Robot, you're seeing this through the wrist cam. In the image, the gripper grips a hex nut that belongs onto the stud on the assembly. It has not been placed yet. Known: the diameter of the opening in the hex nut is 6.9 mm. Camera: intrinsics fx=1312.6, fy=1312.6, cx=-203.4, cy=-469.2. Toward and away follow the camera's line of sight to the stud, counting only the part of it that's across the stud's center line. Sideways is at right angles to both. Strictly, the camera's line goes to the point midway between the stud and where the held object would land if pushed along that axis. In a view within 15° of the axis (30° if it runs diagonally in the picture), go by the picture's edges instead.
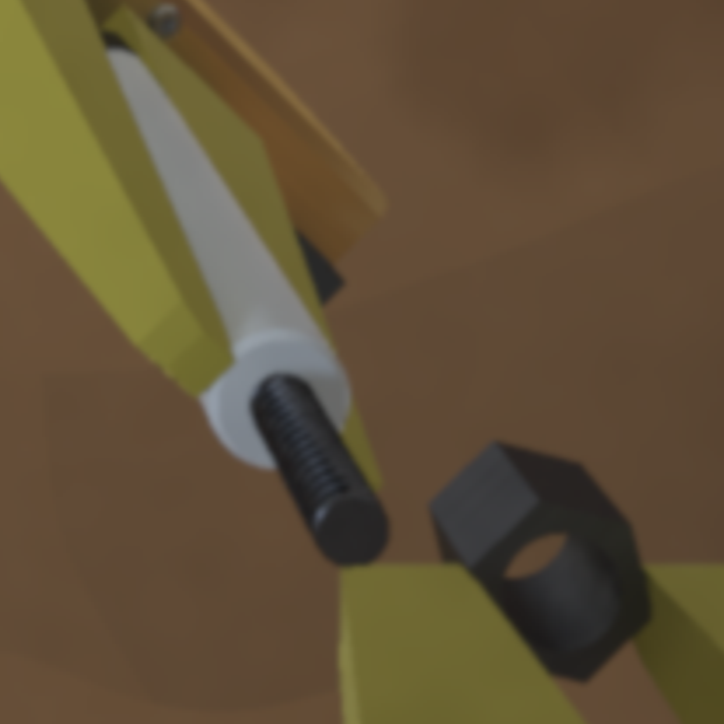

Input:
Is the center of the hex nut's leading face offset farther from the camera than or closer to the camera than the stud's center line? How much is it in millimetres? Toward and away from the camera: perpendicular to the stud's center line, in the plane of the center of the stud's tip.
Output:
closer, 11.8 mm
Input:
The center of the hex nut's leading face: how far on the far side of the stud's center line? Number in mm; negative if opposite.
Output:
-11.8
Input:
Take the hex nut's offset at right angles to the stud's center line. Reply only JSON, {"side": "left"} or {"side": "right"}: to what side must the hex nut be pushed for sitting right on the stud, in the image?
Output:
{"side": "left"}
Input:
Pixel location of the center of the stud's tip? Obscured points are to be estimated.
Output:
(353, 532)
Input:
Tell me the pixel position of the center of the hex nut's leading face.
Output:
(512, 522)
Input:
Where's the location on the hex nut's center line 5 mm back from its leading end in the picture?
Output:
(561, 591)
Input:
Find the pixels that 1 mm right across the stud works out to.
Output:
13.4
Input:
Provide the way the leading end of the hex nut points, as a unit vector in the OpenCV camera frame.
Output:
[-0.01, -0.03, 1.00]
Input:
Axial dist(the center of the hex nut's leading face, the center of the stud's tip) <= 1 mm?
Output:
no
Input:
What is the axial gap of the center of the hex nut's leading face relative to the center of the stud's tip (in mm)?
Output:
17.9 mm
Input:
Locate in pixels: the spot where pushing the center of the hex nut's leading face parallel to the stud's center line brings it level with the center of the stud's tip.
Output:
(377, 335)
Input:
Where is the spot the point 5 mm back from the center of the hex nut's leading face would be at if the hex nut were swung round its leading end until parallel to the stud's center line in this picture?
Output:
(561, 590)
